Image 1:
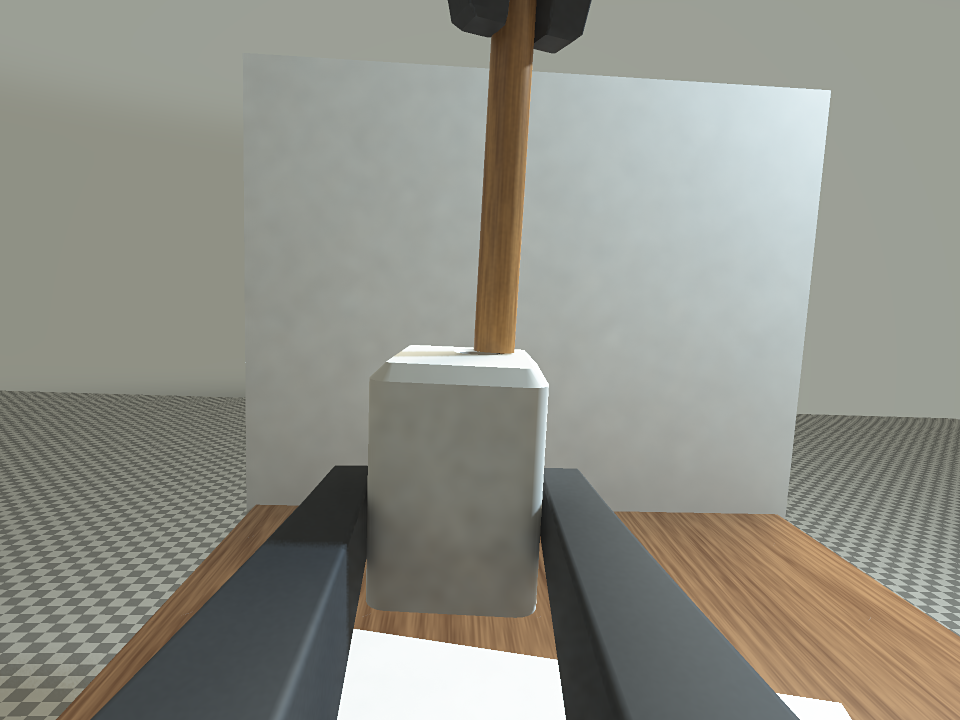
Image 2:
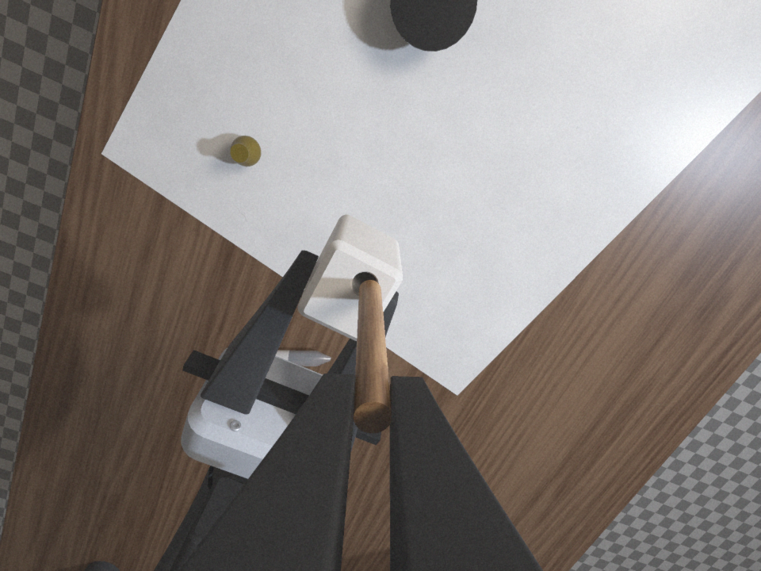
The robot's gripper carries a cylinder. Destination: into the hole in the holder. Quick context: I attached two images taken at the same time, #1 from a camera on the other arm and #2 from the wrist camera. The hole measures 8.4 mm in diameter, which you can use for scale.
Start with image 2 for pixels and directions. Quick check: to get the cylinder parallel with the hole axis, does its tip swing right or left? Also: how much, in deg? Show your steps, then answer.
Tip at (370, 290)
50 mm back along its center line: (371, 373)
If it were straight, that would be at (365, 378)
The difference has a component of 6.3 px right
At about 4.49 px/mm, that's 6.3 / 4.49 = 1.4 mm
Its tail end leans asin(1.4 / 50) = 2° that way, so its tip points left
Final answer: right, 2°
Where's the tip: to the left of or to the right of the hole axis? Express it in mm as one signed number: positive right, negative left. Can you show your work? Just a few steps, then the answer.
Tip at (370, 290), hole at (364, 284)
Gap along the axis ≈ 0.3 mm
Pushed straight in, it lands at (370, 290)
Its miss has a component of 5.9 px right
Scale that way ≈ 3.05 px/mm
Offset = 5.9 / 3.05 = 1.9 mm
Final answer: 1.9
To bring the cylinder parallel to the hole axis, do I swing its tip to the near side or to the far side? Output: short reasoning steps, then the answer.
Tip at (370, 290)
50 mm back along its center line: (371, 373)
If it were straight, that would be at (365, 378)
The difference has a component of 5.0 px to the near side
At about 3.8 px/mm, that's 5.0 / 3.8 = 1.3 mm
Its tail end leans asin(1.3 / 50) = 1° that way, so its tip points to the far side
Final answer: near side
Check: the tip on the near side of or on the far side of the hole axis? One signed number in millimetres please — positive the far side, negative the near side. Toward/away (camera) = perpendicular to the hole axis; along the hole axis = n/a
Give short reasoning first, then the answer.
Image 2: tip at (370, 290), hole at (364, 284)
Image 1: tip at (494, 351), hole at (479, 351)
Let g be the gap along the axis, d the offset away from image 2's camera, and s the offset to the right in image 2
s ≈ 1.9 mm
In image 2 it looks 1.8 mm out along the axis: 0.38 g + 0.92 d - 0.02 s = 1.8
In image 1 it looks 0.2 mm out along the axis: 0.99 g - 0.1 d + 0.04 s = 0.2
Solving: g = 0.3 mm, d = 1.9 mm
Final answer: 1.9
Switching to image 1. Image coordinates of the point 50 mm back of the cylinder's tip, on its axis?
(511, 58)
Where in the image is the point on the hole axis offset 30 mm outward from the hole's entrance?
(487, 179)
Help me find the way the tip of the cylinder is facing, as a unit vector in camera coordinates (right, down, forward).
[-0.06, 0.99, 0.09]
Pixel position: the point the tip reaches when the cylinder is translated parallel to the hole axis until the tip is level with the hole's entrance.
(493, 352)
